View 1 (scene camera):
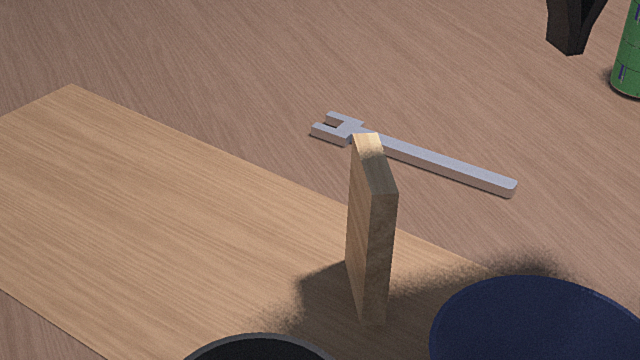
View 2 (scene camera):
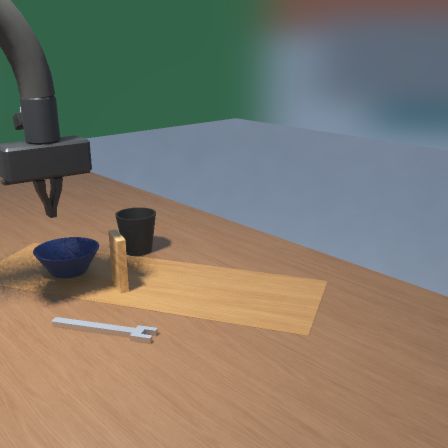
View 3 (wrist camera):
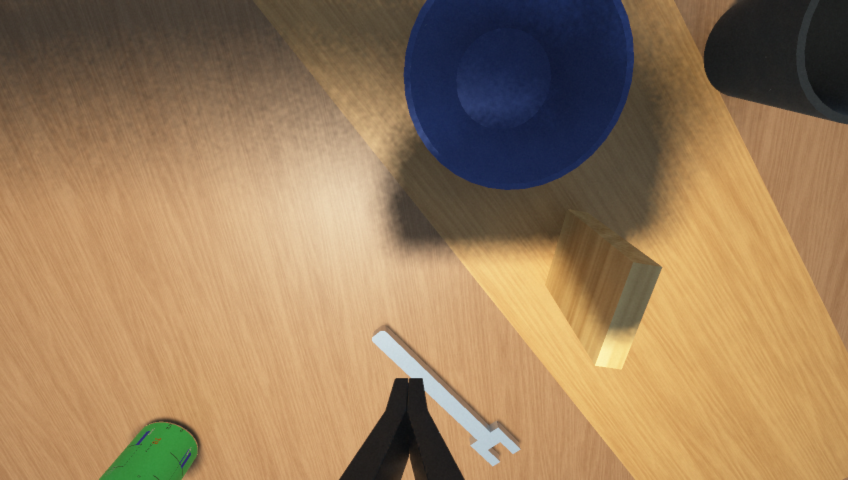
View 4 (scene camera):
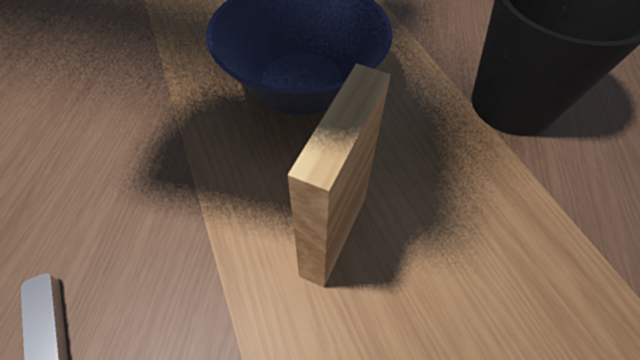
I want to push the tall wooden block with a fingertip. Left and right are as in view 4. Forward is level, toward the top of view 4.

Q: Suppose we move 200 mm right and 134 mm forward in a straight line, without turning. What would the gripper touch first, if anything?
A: Nothing
